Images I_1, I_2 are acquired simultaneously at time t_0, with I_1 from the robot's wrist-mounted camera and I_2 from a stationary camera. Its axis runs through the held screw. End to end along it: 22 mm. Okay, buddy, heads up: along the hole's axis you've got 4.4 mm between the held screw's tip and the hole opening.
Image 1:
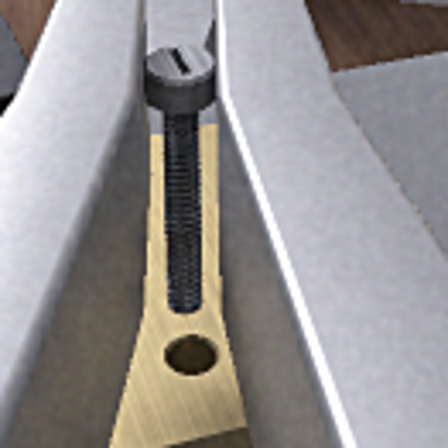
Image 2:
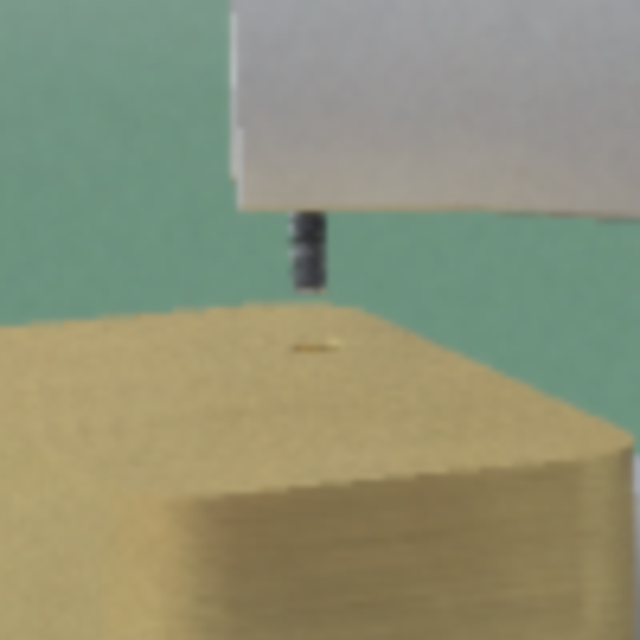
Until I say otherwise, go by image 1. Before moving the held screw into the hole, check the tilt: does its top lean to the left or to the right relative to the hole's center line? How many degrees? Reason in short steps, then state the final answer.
Leading end at x=184, y=303
20 mm back along its center line: x=180, y=82
If it were straight, that would be at x=180, y=82
The difference has a component of 0.0 px to the right
At about 13.17 px/mm, that's 0.0 / 13.17 = 0.0 mm
Its top leans asin(0.0 / 20) = 0° that way
So: 0°

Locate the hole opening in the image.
x=191, y=354

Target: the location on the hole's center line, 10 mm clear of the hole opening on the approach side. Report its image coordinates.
x=189, y=249

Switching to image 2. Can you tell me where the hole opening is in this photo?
x=319, y=347

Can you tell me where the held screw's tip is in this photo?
x=309, y=291

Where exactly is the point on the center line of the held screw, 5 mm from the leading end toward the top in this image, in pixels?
x=308, y=225

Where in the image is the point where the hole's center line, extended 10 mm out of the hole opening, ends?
x=316, y=216

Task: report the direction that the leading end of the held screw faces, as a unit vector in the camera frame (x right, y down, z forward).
[0.02, 1.00, 0.05]

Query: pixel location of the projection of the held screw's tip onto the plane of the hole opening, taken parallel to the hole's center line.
x=310, y=349

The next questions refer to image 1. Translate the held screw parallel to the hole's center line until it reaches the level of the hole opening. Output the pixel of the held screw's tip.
x=185, y=349

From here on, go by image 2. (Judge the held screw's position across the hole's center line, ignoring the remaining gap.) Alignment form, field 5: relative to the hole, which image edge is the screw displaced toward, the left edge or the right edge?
Left edge

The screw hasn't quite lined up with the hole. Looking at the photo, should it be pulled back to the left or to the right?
It should be pulled back to the right.
